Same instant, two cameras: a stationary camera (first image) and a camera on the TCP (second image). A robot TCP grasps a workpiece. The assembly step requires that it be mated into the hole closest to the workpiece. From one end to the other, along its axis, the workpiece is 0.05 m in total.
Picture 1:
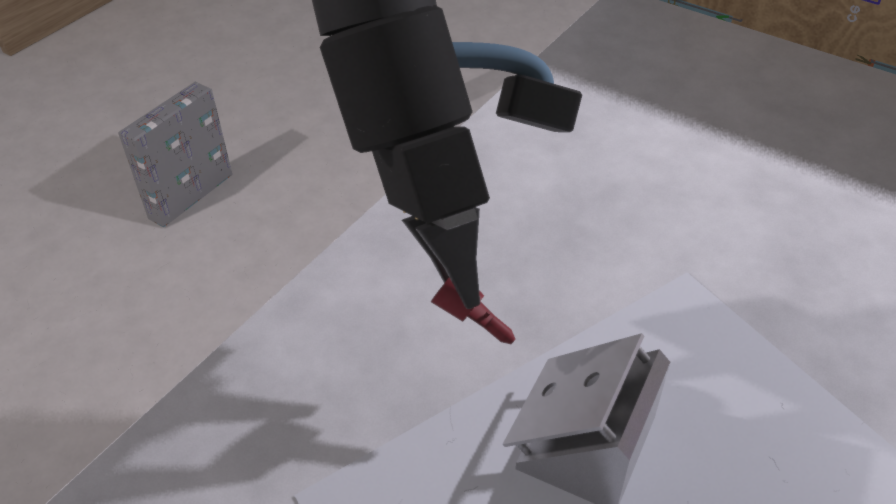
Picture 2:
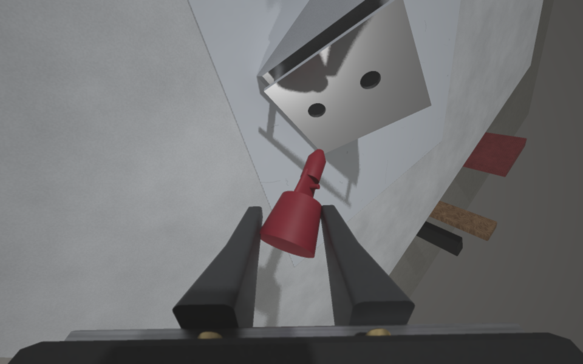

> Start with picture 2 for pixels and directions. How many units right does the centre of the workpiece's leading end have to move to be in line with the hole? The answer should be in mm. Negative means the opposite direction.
1
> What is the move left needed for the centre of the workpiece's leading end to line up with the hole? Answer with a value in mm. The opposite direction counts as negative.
-1
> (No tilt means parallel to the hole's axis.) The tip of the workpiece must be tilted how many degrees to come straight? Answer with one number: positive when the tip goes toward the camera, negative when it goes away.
-3°
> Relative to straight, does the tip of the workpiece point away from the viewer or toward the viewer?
toward
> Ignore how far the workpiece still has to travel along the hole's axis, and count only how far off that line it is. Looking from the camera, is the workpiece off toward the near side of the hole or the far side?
Near side
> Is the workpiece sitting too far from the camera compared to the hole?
No
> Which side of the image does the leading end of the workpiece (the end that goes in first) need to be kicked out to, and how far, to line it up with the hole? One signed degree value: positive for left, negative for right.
22°
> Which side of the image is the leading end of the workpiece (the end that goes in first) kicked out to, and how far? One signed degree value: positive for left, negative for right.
-22°
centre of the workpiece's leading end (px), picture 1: (513, 341)
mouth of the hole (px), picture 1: (549, 389)
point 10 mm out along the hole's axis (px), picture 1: (538, 377)
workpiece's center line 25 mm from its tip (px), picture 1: (479, 313)
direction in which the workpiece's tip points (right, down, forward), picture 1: [0.77, 0.63, -0.09]
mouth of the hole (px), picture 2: (316, 110)
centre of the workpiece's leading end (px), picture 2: (320, 151)
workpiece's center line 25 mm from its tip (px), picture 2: (304, 193)
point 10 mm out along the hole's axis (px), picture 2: (318, 121)
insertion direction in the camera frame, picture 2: [-0.01, -0.83, 0.56]
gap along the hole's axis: 36 mm
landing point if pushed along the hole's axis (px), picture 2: (314, 105)
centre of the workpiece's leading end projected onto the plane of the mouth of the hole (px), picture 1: (552, 384)
